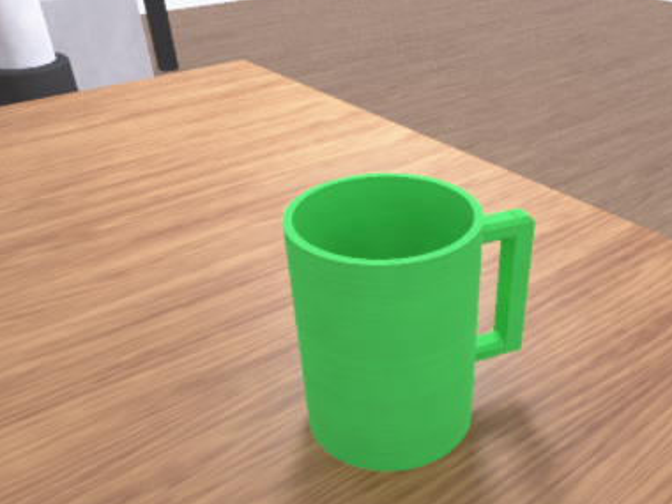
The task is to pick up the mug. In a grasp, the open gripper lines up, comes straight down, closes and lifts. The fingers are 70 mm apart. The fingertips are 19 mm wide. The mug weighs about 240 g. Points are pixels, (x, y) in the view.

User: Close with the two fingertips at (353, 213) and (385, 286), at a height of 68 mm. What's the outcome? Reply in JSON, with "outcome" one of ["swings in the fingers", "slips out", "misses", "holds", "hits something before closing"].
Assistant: {"outcome": "holds"}
